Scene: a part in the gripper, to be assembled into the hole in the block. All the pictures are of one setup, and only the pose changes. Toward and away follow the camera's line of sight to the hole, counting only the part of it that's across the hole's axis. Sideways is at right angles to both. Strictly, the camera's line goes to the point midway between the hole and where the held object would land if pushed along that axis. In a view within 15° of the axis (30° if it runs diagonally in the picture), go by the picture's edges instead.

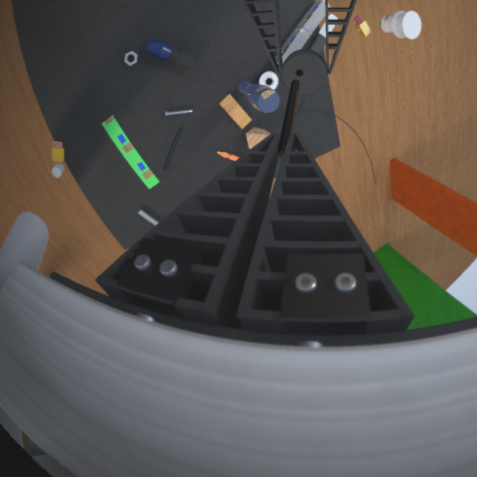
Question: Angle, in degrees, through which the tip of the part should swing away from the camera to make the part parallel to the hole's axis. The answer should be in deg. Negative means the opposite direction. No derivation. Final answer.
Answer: +7

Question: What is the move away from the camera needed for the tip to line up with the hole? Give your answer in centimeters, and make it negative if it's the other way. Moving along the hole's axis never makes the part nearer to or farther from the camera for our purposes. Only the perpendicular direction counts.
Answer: 0.00

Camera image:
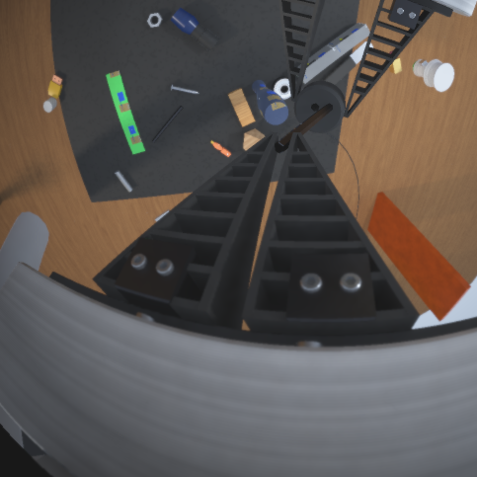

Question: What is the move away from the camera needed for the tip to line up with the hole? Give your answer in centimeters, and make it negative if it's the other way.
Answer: +0.55

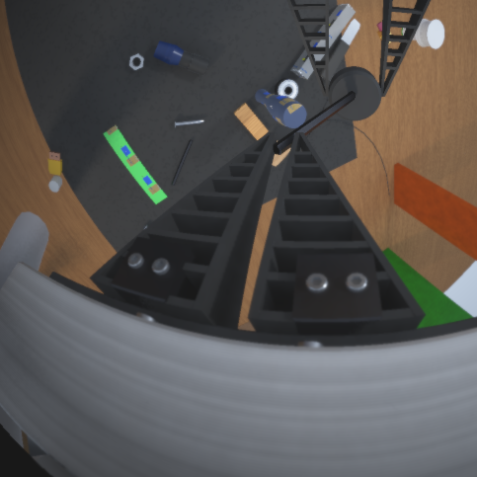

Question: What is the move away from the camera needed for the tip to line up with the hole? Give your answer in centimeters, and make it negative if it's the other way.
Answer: +0.01

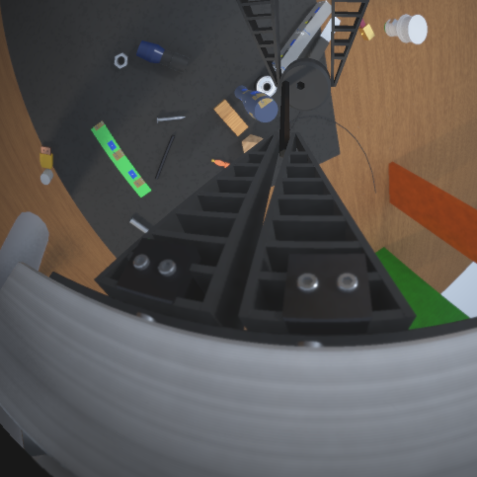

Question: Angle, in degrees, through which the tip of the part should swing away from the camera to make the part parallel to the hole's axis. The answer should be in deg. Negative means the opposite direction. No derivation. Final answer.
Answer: +4

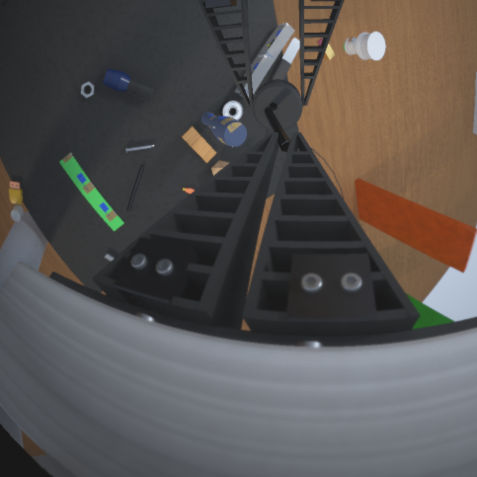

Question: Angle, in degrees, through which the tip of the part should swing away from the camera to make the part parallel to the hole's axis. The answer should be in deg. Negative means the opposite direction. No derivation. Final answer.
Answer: -6

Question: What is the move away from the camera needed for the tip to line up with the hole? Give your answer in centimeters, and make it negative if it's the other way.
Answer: -0.37

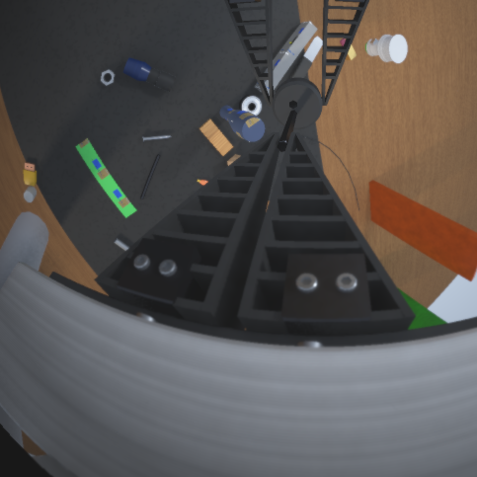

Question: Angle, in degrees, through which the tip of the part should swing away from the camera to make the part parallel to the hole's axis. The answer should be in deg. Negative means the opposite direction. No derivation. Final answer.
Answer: -8

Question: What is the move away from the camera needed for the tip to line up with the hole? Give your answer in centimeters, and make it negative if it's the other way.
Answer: -0.68
